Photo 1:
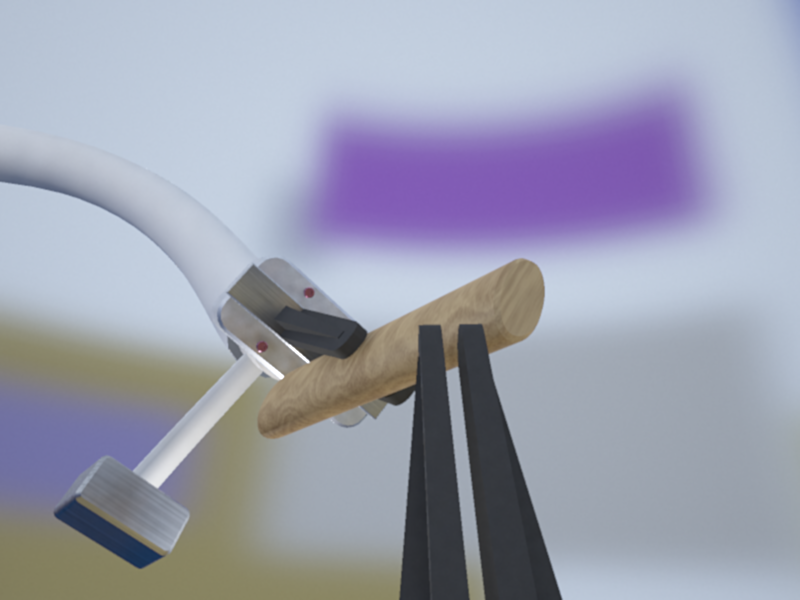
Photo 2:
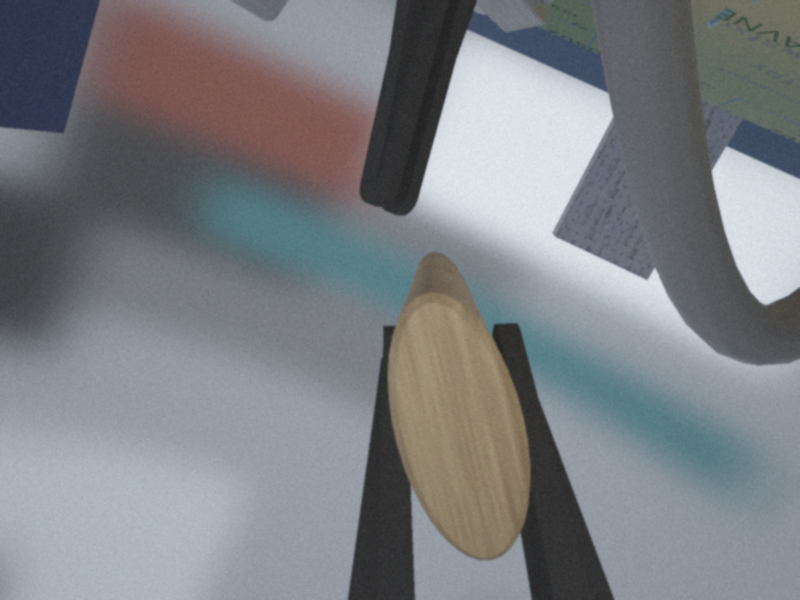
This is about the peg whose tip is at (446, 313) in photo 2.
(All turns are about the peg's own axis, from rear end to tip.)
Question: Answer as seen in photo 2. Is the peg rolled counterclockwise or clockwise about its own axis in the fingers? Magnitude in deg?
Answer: counterclockwise, 13°

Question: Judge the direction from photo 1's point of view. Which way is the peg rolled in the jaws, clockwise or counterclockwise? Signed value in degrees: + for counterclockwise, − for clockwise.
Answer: -13

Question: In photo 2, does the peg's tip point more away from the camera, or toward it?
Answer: away

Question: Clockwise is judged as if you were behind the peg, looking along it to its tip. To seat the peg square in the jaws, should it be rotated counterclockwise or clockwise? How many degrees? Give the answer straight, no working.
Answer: clockwise, 13°
